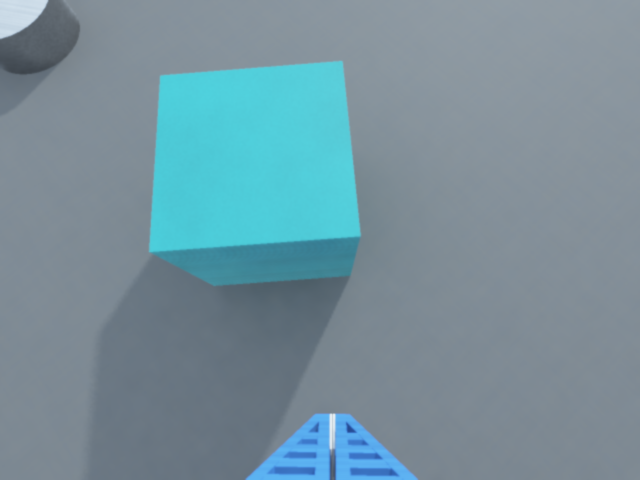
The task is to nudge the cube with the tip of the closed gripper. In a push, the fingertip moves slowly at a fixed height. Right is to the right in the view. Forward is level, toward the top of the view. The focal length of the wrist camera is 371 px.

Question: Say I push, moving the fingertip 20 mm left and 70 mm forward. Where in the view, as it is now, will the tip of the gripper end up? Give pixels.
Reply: [274, 211]

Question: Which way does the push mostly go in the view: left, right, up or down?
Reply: up

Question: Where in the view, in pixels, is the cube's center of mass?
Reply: [268, 189]

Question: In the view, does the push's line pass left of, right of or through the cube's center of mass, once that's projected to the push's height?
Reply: Through it

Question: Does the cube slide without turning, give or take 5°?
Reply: Yes
